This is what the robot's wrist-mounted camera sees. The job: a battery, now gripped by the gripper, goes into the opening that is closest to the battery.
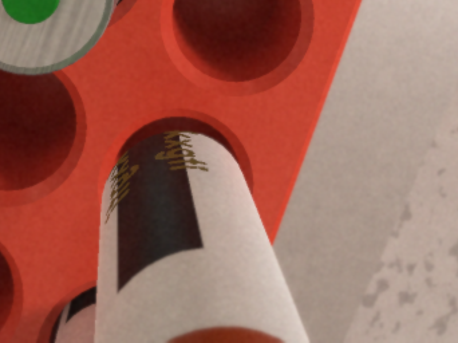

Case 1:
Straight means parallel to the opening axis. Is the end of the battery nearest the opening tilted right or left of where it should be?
left
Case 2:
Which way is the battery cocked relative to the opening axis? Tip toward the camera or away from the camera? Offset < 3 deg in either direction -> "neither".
neither
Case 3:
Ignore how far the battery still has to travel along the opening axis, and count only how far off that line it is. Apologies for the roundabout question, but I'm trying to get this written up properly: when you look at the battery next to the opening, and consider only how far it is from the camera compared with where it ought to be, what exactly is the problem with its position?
It's too close to the camera
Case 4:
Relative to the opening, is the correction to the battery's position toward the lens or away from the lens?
Away from the lens
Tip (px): (174, 202)
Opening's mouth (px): (176, 186)
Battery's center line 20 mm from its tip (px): (186, 274)
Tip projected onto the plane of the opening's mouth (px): (175, 141)
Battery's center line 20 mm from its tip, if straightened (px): (173, 275)
